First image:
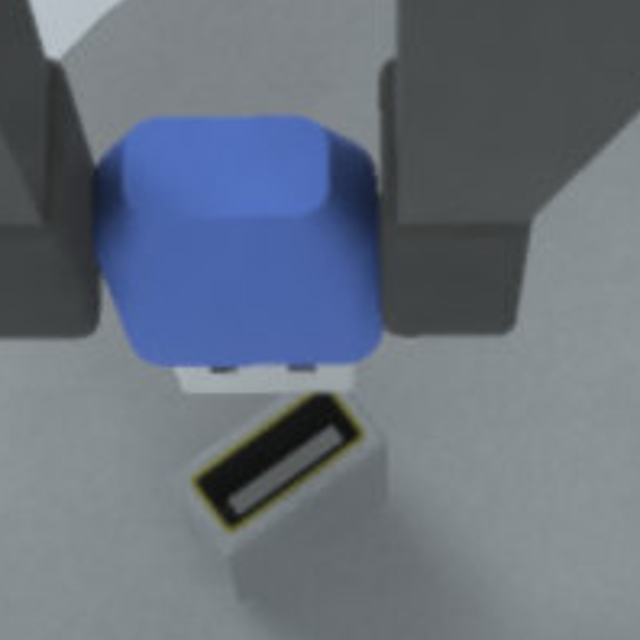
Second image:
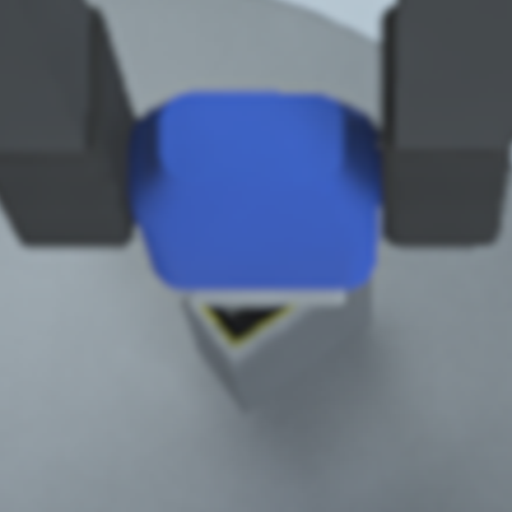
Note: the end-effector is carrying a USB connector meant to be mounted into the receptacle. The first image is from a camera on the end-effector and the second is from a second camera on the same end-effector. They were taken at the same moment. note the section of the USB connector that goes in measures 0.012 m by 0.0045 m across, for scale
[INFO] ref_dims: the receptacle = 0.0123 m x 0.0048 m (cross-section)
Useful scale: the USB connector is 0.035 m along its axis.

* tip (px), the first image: (268, 362)
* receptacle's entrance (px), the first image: (278, 457)
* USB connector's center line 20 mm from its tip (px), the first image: (246, 261)
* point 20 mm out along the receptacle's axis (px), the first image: (265, 382)
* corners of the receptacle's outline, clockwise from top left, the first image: (192, 480), (325, 385), (363, 435), (230, 531)
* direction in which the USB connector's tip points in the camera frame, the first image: [0.01, 0.25, 0.97]
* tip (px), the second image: (269, 277)
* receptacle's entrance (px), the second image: (276, 282)
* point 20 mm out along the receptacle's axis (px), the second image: (263, 209)
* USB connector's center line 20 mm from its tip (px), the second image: (260, 204)
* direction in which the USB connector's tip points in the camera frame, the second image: [-0.04, 0.19, 0.98]
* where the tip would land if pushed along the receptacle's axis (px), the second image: (277, 321)
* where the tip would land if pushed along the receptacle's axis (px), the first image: (276, 413)
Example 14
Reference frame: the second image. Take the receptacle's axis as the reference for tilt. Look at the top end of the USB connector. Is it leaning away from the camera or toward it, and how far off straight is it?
Toward the camera, 2 degrees
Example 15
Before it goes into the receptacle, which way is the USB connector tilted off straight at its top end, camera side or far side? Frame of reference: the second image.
Camera side
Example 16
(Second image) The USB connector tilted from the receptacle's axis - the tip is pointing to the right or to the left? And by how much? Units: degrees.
1° left
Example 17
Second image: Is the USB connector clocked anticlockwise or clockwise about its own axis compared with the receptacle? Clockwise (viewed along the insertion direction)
clockwise
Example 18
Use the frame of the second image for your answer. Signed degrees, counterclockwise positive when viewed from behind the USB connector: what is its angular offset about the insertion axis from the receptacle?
-36
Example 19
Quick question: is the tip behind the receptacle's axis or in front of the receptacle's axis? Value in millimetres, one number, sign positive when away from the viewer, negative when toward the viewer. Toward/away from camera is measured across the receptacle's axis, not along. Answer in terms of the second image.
-3.4
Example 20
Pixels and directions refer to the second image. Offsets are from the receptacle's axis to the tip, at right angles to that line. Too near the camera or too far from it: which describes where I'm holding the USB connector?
Too near the camera.
